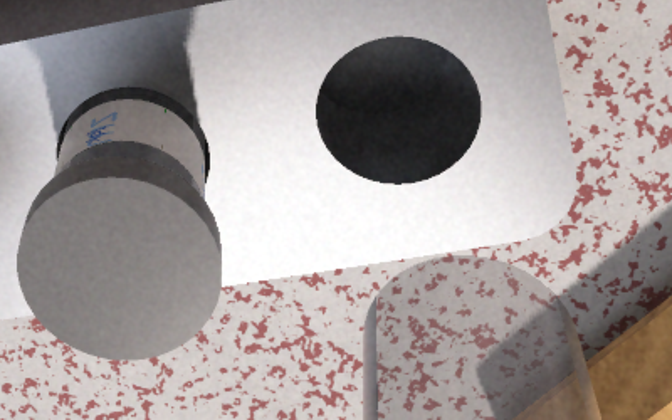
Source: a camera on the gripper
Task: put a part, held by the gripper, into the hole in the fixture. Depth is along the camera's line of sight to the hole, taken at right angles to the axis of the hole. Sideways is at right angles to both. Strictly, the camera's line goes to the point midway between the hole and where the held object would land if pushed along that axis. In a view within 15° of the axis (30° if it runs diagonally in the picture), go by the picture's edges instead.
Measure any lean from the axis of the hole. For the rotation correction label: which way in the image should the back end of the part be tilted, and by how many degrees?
Right, 6°

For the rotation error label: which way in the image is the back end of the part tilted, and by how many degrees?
Left, 6°

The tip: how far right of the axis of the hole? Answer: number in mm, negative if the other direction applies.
-1.4

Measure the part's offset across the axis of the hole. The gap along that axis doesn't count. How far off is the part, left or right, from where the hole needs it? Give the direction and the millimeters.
1.4 mm left

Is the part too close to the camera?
No.

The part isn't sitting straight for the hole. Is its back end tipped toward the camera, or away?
Toward
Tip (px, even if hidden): (468, 342)
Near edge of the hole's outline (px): (372, 40)
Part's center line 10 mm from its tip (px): (475, 396)
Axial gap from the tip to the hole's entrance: 54.2 mm
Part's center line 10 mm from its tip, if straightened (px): (487, 397)
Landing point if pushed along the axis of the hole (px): (397, 138)
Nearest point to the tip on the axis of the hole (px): (469, 307)
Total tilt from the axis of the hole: 7°
